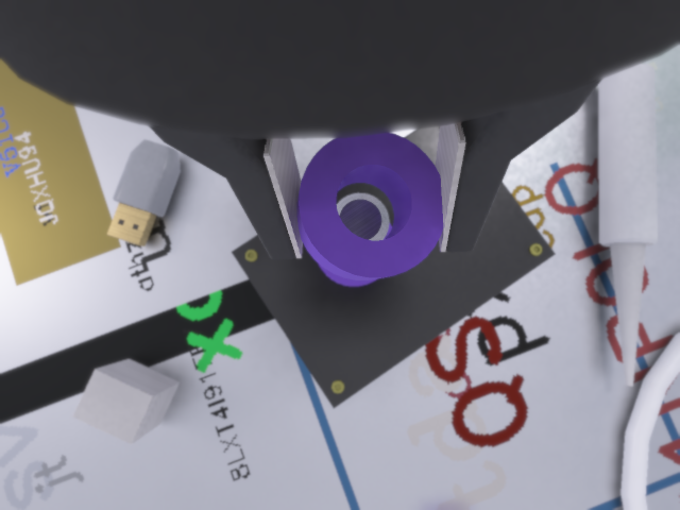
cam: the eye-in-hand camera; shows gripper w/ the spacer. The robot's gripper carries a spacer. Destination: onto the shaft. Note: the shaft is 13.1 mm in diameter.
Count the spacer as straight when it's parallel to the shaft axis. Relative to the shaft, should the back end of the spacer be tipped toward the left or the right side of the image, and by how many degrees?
Toward the left side, 9 degrees

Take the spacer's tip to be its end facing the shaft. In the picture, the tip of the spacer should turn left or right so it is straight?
right

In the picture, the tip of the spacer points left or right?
left
